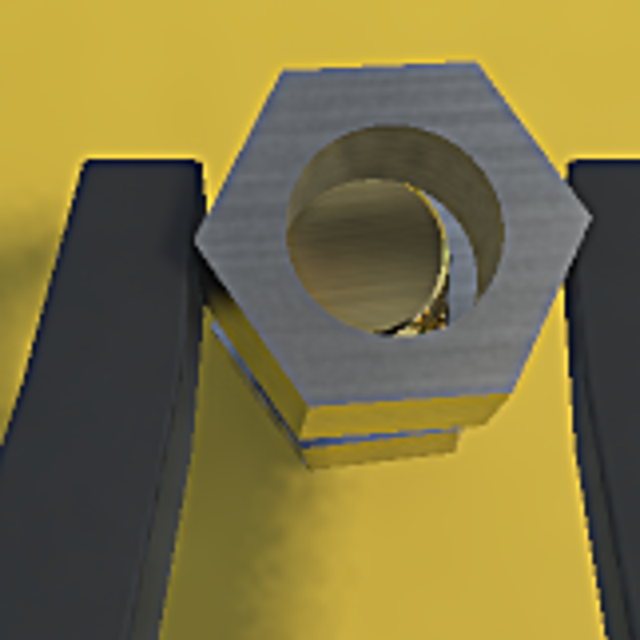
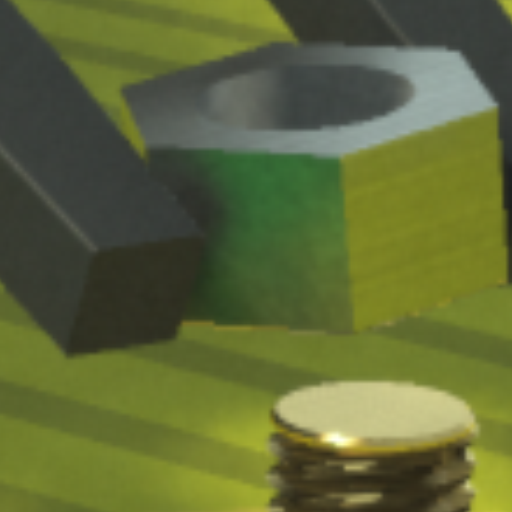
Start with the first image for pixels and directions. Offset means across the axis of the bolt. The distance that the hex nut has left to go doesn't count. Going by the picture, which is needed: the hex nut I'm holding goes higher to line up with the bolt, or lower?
higher
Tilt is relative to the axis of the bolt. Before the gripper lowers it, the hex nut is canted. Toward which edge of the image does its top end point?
Right
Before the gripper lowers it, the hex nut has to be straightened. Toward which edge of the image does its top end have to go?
Left
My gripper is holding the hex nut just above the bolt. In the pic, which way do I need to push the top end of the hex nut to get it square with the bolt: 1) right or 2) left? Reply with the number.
2
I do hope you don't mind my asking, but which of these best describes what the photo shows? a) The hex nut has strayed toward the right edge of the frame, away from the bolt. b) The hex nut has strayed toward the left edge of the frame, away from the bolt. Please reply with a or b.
a
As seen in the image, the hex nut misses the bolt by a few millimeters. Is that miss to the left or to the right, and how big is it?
To the right, 1.7 mm
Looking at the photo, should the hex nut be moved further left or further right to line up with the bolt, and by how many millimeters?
Further left, 1.7 mm
